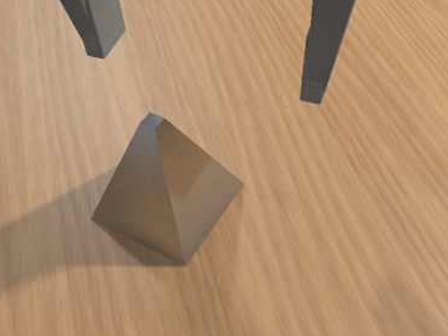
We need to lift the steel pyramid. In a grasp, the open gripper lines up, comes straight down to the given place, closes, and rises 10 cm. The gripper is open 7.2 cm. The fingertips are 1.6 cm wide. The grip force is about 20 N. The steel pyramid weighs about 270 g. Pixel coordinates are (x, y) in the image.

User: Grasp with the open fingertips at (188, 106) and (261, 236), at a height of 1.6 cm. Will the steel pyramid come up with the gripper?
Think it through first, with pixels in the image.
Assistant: Way in: clear.
The fingers overlap it by 1.1 cm from their tips.
They meet a corner or a slope.
That's too steep for friction to hold.
Answer: No
